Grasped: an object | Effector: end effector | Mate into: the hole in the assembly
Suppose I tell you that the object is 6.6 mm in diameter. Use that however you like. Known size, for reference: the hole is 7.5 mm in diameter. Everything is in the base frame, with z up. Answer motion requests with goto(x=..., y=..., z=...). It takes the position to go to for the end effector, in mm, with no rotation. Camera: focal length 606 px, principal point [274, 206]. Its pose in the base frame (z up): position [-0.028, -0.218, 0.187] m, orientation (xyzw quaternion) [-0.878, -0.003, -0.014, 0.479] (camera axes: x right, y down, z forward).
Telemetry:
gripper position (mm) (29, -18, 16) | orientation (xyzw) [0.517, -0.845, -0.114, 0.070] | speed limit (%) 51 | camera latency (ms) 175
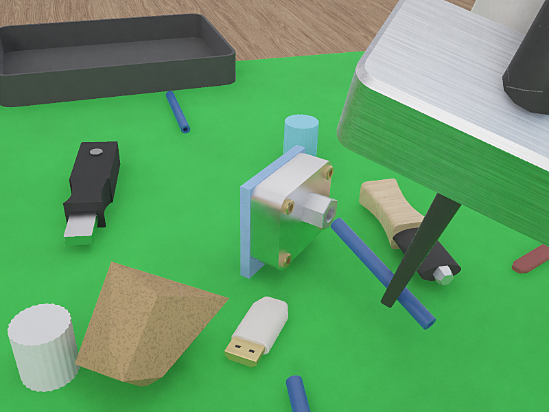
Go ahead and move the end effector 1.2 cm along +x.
goto(x=41, y=-18, z=16)
